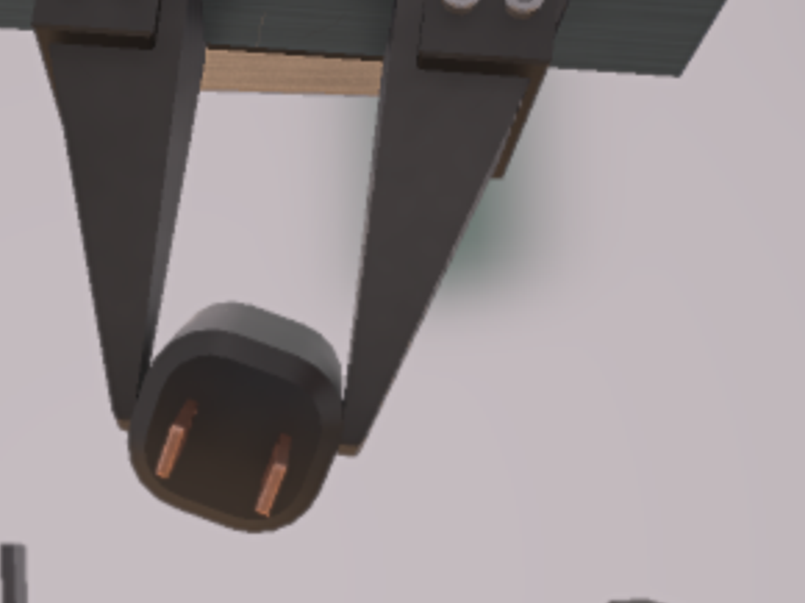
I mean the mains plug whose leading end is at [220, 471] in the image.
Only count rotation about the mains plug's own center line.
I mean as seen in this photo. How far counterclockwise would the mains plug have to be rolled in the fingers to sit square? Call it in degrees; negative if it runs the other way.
14
